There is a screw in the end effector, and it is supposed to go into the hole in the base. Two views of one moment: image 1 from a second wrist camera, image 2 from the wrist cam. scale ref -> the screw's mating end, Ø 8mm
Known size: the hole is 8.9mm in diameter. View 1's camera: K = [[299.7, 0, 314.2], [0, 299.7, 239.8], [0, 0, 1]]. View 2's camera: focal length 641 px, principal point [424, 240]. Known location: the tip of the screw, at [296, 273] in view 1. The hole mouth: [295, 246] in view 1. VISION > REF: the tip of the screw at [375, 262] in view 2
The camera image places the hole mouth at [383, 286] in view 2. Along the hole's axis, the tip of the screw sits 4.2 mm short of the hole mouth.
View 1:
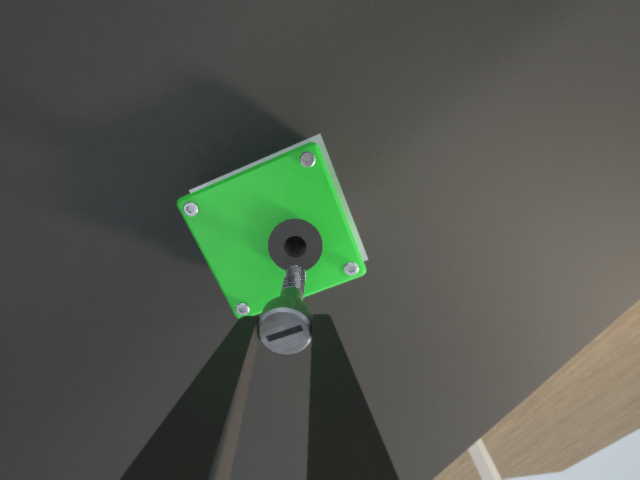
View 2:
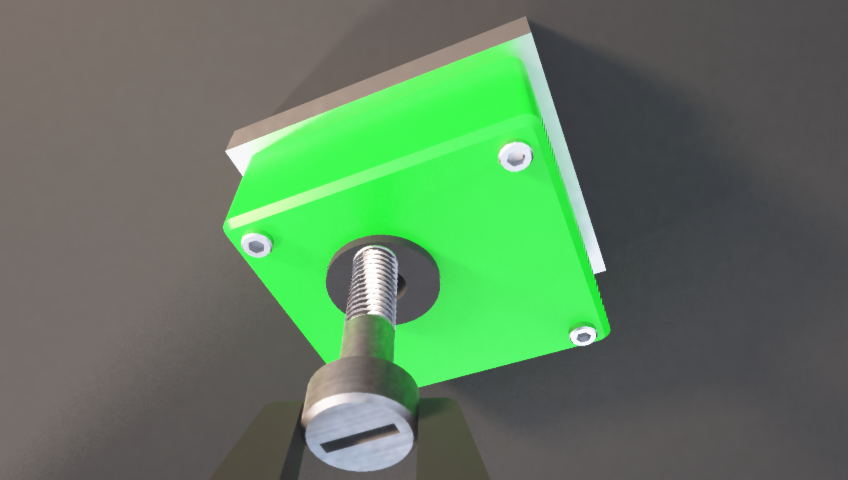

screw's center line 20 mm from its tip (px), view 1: [290, 300]
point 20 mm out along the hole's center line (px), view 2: [376, 370]
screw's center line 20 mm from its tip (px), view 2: [368, 343]
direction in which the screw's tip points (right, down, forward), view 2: [-0.01, -0.57, 0.82]
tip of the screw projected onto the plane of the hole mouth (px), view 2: [377, 246]
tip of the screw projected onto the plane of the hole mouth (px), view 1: [297, 269]
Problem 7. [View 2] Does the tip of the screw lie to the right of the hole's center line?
no
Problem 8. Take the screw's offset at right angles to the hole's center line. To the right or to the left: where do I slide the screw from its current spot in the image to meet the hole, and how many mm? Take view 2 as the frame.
To the right, 1.7 mm
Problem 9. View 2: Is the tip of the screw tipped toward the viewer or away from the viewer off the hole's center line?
away
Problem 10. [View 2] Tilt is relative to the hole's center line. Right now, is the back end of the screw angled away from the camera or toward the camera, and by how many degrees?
Toward the camera, 4 degrees
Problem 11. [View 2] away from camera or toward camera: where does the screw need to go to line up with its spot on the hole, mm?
away from camera, 9.5 mm
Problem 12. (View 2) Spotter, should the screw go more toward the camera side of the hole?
No
